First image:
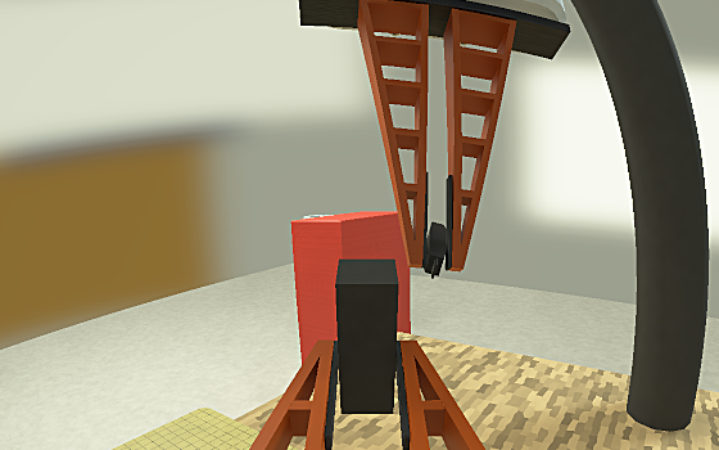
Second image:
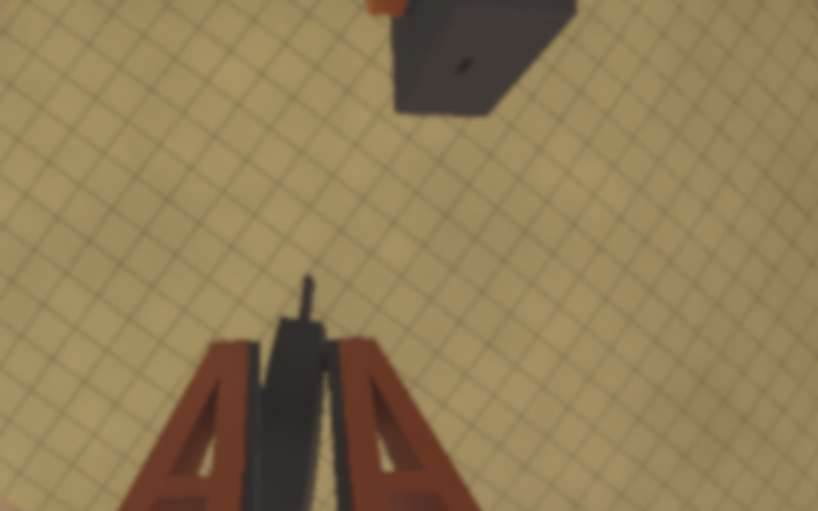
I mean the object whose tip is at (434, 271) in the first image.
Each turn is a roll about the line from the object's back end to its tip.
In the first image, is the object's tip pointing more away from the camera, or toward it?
toward
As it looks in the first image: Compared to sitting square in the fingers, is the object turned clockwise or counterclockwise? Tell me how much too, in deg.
7 degrees clockwise
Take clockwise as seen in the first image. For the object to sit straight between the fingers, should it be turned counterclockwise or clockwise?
counterclockwise
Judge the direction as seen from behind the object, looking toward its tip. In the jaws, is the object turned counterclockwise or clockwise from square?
counterclockwise
